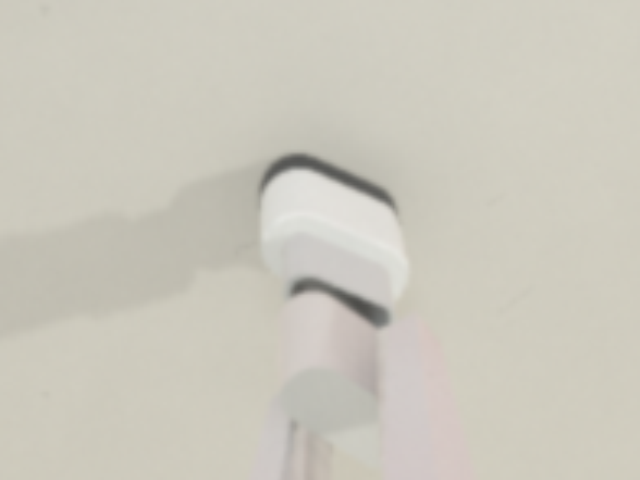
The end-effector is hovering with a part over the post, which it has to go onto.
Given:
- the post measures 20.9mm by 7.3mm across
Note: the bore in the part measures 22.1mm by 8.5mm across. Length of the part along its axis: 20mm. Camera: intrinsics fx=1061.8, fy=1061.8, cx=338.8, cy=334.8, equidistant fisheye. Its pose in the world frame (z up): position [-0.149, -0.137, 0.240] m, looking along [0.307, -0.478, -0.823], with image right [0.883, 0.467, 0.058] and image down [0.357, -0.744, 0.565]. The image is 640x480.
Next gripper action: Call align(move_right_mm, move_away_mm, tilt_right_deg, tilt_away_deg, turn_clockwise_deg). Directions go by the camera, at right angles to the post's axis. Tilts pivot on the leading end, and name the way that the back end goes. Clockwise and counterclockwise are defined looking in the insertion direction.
align(-0.1, 0.0, 0, 0, -12)
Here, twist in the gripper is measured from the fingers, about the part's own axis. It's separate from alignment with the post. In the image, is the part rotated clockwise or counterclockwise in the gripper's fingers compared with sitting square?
counterclockwise
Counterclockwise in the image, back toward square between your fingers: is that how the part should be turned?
No
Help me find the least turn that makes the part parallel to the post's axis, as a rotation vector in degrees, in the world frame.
[0, 0, 0]
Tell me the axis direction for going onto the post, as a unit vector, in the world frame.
[0.00, 0.00, -1.00]
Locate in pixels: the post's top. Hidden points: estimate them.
[340, 306]
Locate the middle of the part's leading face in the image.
[344, 341]
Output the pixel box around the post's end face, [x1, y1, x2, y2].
[282, 273, 396, 338]
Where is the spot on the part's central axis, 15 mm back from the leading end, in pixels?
[350, 398]
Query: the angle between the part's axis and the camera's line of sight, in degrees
35
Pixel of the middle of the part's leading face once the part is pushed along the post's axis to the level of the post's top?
[340, 306]
